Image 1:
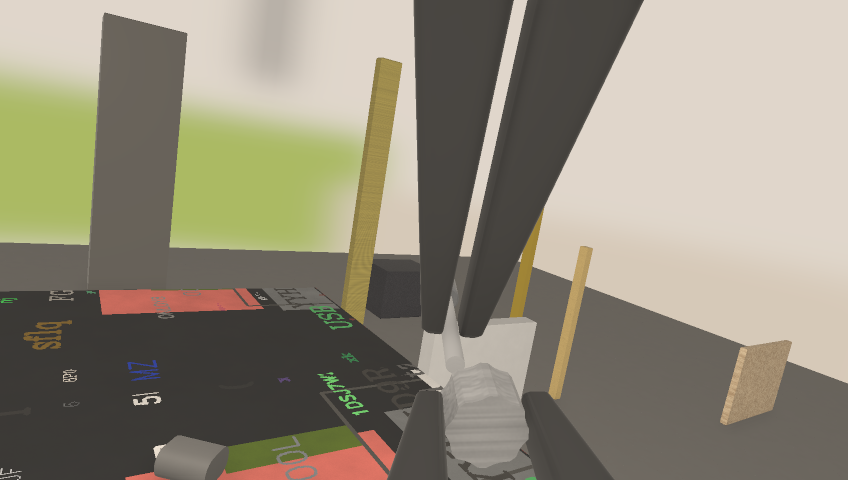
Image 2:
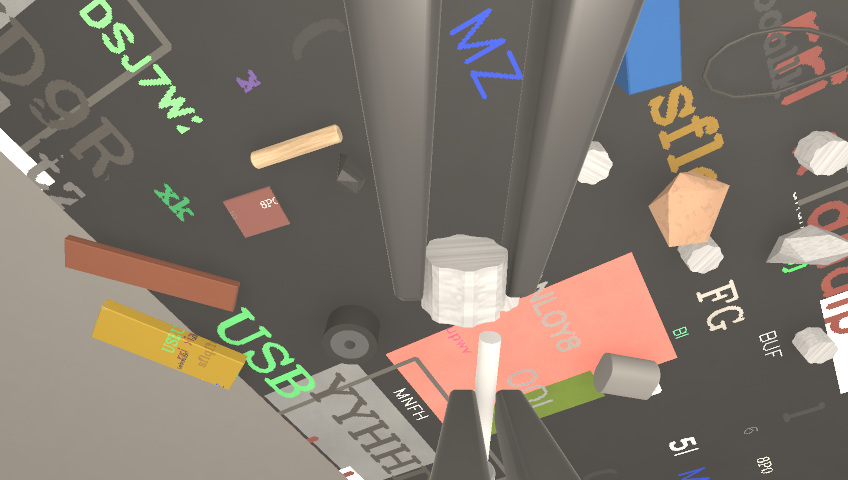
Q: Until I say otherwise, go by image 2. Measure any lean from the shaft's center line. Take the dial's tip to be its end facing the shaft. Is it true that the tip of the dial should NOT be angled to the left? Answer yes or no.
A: no
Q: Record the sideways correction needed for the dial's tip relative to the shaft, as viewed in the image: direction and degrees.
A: Left, 2°
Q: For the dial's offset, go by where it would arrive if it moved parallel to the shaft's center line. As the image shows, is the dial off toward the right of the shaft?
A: No
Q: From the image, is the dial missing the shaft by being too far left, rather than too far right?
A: Yes
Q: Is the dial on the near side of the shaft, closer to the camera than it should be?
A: No
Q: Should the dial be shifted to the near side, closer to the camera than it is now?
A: Yes
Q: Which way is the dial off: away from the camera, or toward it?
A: away
